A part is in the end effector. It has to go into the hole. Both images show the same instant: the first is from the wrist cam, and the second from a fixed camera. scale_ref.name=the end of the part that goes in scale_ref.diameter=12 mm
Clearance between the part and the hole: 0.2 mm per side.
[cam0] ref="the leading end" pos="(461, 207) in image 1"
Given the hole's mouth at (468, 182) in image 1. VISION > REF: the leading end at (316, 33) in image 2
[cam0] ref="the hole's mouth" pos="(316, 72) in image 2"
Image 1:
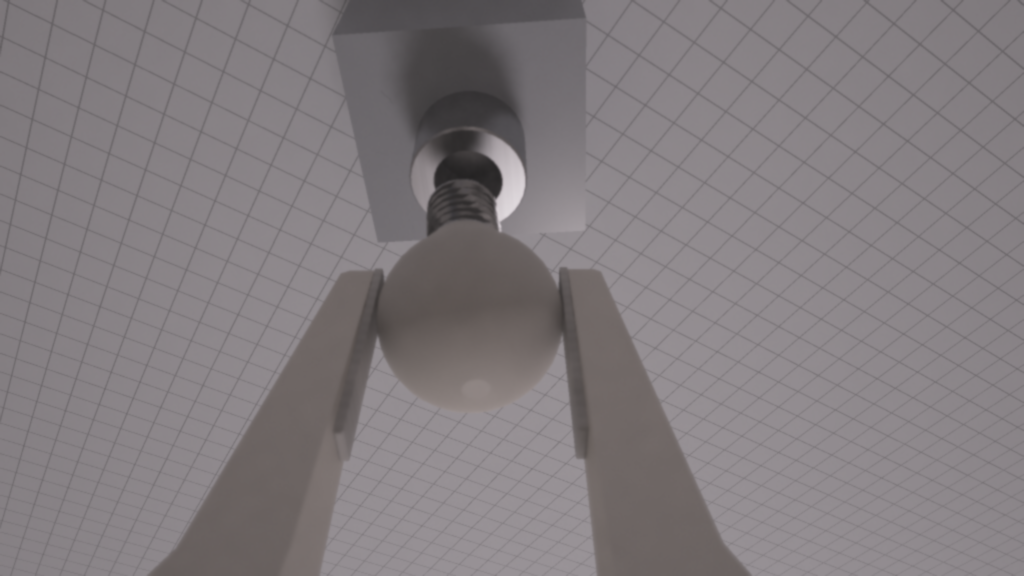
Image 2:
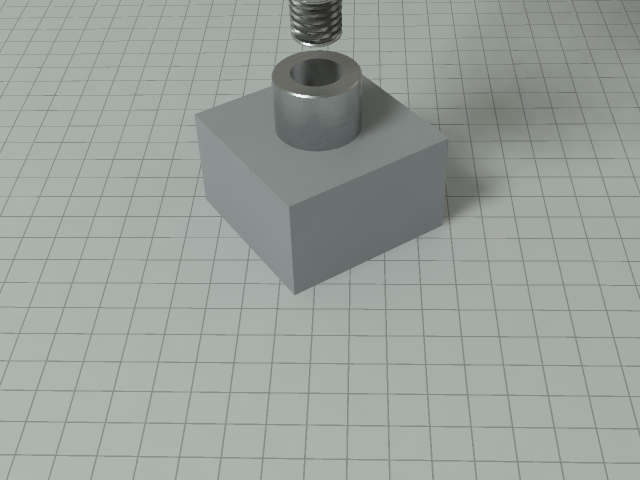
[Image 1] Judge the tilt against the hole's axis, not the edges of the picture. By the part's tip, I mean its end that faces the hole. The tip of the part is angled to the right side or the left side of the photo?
It is angled to the left side.
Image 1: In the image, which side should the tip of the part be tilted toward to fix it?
Right
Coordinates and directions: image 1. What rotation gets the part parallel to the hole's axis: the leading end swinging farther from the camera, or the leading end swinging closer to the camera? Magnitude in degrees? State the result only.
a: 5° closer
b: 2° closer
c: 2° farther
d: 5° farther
c
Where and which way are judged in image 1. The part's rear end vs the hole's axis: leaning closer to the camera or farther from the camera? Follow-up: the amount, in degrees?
2° farther
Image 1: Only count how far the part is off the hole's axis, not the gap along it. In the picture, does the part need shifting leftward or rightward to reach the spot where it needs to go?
It needs shifting rightward.
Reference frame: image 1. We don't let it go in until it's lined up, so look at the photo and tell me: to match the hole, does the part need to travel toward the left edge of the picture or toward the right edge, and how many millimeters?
Toward the right edge, 0.8 mm
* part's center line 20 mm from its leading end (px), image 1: (467, 285)
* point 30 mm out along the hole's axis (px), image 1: (461, 287)
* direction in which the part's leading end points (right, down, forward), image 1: [-0.10, -0.66, 0.74]
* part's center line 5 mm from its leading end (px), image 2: (315, 14)
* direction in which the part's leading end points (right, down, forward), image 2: [0.03, 0.68, 0.73]
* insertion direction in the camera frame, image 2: [0.03, 0.75, 0.66]
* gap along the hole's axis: 9.4 mm
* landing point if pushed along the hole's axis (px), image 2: (317, 70)
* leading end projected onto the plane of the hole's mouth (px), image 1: (464, 178)
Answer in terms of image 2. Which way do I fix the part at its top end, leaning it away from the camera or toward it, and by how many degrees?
Away from the camera, 5°
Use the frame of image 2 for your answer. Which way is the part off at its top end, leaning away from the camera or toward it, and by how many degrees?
Toward the camera, 5°
